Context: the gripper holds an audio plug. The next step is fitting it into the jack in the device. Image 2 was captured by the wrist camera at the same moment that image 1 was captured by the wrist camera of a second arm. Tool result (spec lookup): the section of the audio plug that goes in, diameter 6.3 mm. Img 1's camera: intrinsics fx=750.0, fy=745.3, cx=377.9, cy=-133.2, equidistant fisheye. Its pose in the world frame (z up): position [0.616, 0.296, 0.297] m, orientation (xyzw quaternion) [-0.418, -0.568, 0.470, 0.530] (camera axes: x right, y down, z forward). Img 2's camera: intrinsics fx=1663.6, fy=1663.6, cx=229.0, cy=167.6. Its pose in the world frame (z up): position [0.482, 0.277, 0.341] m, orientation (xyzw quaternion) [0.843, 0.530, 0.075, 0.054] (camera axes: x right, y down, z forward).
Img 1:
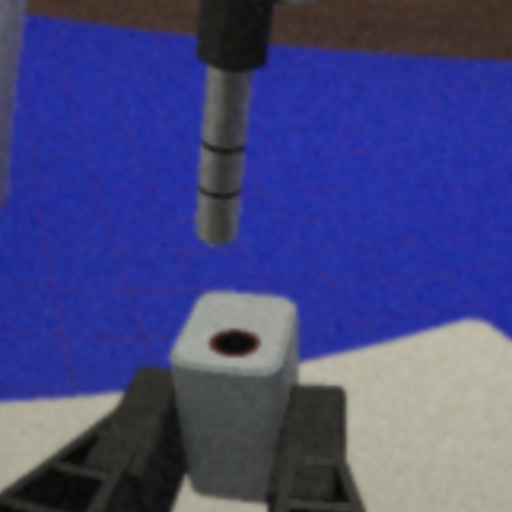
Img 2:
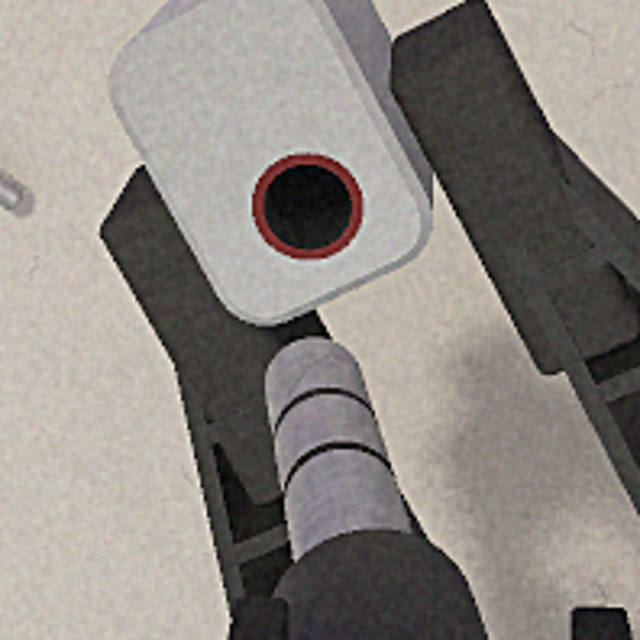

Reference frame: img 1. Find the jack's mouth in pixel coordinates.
[234, 343]
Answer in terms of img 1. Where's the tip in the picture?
[215, 237]
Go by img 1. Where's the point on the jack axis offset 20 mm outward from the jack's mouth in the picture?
[227, 243]
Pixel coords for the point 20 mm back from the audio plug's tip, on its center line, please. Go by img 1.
[225, 122]
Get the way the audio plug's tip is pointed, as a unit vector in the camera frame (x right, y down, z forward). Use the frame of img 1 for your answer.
[-0.14, 0.99, 0.07]
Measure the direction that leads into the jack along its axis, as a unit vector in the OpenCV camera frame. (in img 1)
[-0.01, 1.00, -0.02]
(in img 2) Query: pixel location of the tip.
[312, 378]
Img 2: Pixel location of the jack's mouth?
[307, 207]
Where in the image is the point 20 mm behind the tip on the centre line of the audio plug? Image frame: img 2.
[347, 523]
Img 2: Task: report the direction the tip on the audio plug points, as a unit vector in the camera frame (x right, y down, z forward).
[-0.05, -0.27, 0.96]
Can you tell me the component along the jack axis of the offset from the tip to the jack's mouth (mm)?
23.6
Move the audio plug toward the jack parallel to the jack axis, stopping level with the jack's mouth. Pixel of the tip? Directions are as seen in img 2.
[332, 265]
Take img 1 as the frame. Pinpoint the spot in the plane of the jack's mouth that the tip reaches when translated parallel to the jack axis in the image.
[225, 359]
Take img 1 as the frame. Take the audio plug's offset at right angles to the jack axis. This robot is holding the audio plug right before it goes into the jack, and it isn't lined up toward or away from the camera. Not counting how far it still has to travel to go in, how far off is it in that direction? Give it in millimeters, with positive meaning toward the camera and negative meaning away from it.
+4.8 mm
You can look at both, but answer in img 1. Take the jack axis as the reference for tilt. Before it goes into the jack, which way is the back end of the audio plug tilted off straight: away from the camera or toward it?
The back end is tilted 7° toward the camera.
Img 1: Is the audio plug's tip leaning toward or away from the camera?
It's leaning away from the camera.
